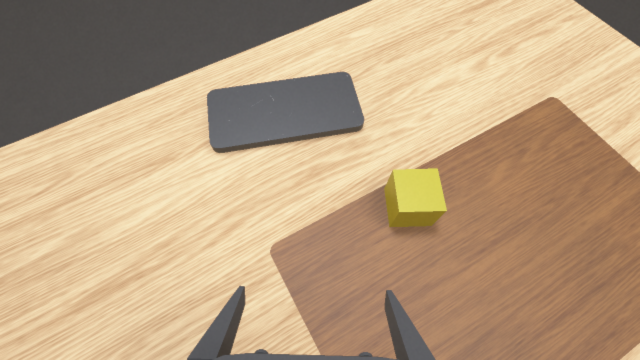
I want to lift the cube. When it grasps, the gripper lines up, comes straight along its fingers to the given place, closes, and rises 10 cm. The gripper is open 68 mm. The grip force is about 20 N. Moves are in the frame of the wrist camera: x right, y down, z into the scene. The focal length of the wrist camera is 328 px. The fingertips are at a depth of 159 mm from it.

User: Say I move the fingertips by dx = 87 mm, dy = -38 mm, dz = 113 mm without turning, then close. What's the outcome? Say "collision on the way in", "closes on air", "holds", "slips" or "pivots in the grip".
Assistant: holds

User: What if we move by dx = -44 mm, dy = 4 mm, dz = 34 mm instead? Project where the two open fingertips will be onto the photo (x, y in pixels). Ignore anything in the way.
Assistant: (183, 281) and (299, 284)

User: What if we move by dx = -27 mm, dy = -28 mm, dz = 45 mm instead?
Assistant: (217, 224) and (326, 227)

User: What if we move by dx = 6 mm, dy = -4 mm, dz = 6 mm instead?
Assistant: (259, 281) and (394, 285)

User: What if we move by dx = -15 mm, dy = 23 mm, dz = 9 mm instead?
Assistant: (218, 332) and (351, 336)

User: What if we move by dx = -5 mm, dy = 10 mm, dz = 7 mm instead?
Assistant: (238, 309) and (372, 313)

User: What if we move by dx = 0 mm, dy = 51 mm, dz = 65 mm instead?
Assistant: (266, 335) and (366, 338)

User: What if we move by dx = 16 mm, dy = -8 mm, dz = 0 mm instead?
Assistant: (277, 278) and (417, 282)
